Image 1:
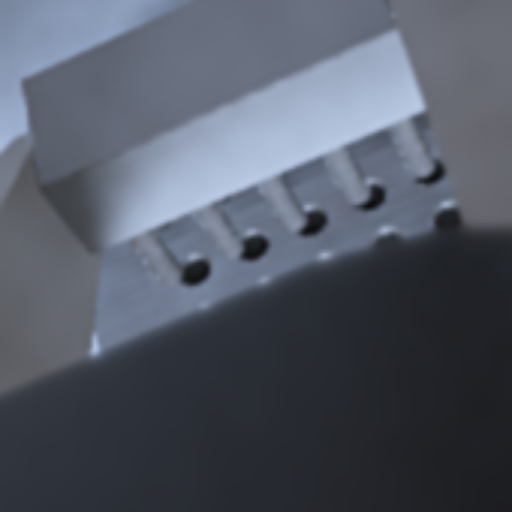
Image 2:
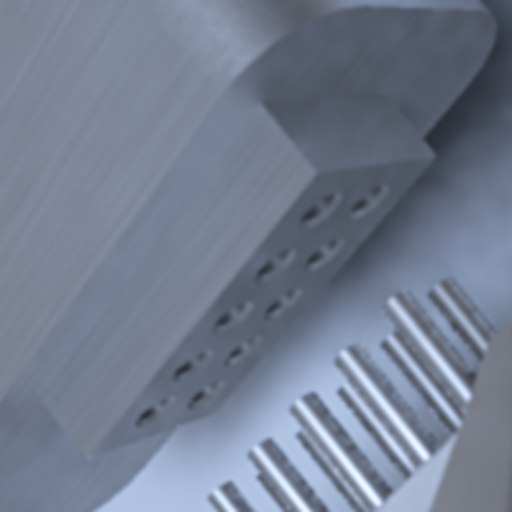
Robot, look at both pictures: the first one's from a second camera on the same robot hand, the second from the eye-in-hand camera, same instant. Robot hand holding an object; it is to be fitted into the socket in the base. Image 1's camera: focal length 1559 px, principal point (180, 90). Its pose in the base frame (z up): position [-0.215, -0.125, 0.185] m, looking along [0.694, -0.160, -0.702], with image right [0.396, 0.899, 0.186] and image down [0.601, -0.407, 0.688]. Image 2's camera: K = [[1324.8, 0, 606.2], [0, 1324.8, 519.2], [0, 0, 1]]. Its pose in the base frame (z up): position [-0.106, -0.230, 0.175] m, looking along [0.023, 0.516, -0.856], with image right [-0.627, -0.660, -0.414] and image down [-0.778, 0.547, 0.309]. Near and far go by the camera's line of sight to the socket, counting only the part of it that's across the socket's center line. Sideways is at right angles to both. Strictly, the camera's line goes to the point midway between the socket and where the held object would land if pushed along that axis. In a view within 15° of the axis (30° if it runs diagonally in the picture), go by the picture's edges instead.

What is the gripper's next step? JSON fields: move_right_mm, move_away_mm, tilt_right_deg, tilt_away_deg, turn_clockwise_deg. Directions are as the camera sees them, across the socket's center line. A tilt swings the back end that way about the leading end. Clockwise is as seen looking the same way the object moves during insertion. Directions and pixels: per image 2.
{"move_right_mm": -0.2, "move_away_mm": 0.0, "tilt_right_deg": 0, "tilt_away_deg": 0, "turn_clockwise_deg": 0}
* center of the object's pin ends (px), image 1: (286, 195)
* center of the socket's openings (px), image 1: (318, 244)
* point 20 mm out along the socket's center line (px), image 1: (259, 151)
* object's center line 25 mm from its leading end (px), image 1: (205, 65)
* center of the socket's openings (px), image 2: (258, 310)
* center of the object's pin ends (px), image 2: (325, 392)
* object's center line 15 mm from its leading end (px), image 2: (416, 507)
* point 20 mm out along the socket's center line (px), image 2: (380, 462)
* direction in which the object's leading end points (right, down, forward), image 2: [-0.62, -0.78, 0.02]
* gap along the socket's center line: 10.9 mm
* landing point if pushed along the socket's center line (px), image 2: (259, 310)
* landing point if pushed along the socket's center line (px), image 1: (317, 244)
